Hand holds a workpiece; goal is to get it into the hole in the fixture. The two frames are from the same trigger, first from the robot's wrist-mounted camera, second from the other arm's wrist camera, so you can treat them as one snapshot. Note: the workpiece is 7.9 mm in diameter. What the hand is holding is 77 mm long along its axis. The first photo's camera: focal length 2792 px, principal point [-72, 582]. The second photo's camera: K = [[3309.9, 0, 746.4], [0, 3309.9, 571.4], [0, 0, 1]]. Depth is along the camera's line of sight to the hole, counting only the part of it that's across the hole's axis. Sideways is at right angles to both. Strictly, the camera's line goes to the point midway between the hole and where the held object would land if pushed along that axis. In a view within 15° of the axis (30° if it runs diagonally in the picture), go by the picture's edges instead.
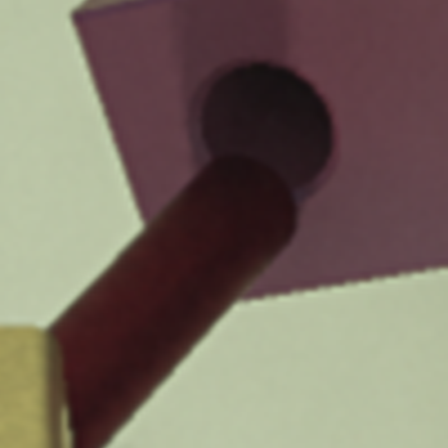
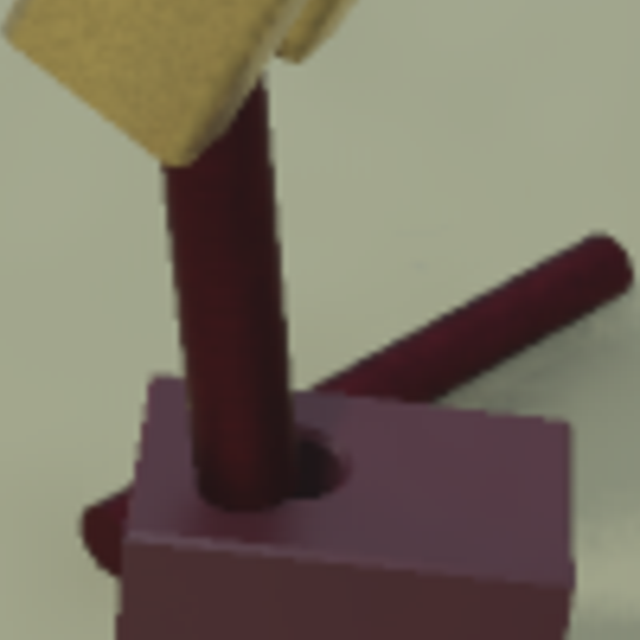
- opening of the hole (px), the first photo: [263, 133]
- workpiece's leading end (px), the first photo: [245, 206]
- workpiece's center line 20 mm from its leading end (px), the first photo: [105, 355]
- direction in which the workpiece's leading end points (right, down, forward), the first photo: [0.52, -0.56, 0.65]
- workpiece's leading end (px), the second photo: [247, 481]
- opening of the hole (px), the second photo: [283, 460]
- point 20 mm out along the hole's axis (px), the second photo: [308, 238]
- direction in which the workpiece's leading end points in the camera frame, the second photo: [-0.02, 0.79, 0.62]
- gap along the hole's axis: 1 mm
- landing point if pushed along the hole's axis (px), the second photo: [247, 490]
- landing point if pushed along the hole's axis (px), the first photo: [249, 201]
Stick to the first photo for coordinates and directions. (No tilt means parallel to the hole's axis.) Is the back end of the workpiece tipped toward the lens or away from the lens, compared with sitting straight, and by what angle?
Away from the lens, 9°
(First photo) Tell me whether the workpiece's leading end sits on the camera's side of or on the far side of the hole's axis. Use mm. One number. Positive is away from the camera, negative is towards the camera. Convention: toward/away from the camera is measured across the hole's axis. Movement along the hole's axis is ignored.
5
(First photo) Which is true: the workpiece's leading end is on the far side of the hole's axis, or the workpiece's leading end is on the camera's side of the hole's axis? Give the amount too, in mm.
far side, 5 mm
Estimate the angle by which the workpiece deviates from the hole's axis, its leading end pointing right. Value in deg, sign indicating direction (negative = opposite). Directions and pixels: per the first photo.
3
